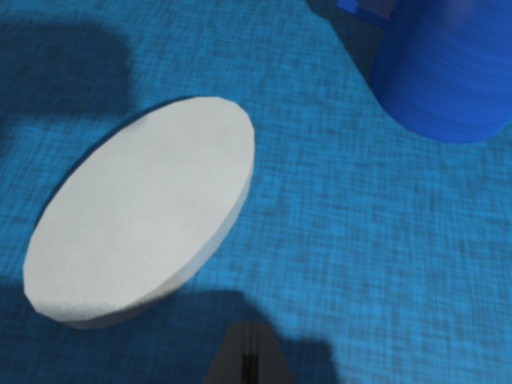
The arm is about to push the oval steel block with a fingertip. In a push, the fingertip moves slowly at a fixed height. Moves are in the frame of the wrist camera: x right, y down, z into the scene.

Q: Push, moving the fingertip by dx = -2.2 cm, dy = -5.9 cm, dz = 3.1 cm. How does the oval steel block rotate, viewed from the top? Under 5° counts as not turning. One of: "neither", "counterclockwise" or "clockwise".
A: counterclockwise

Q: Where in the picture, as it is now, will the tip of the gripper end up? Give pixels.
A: [196, 166]

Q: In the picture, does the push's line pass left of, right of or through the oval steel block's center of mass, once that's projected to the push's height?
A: Right of it

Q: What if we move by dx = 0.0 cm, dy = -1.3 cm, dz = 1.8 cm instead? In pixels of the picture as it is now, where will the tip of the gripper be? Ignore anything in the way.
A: [250, 287]
